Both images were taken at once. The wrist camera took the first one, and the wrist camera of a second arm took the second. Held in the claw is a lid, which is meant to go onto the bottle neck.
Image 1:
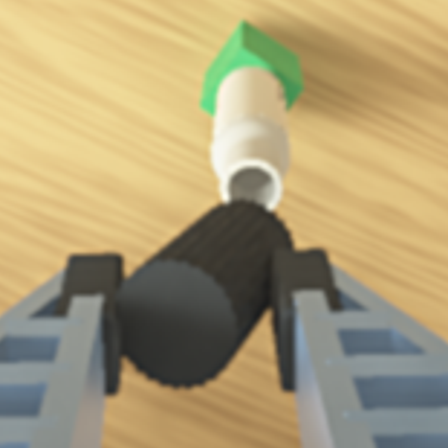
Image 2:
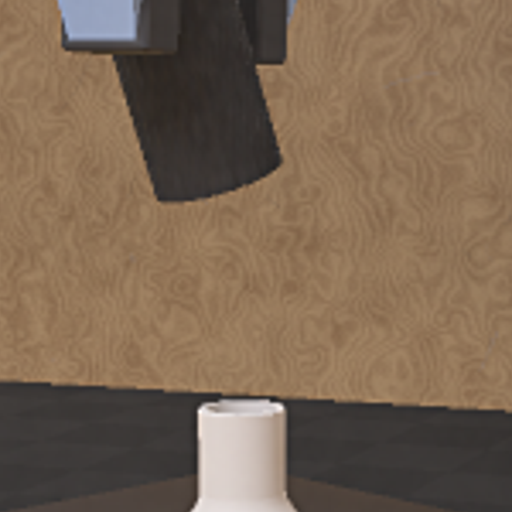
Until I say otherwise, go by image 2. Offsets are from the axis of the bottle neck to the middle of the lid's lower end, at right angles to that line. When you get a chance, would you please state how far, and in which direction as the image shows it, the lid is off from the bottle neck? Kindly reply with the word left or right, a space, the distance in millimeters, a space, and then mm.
left 2.0 mm
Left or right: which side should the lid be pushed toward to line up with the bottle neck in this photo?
right
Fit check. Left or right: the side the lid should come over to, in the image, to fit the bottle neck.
Right
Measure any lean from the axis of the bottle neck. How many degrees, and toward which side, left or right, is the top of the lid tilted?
15 degrees, left
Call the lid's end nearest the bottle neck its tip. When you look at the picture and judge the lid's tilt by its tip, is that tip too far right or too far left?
The tip is too far right.
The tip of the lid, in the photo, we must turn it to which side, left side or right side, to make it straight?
left
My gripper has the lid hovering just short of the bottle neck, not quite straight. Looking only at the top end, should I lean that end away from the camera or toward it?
Away from the camera.
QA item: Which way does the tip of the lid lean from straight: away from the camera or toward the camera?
The tip leans 10° away from the camera.
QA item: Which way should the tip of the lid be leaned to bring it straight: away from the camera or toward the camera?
The tip should be leaned 10° toward the camera.
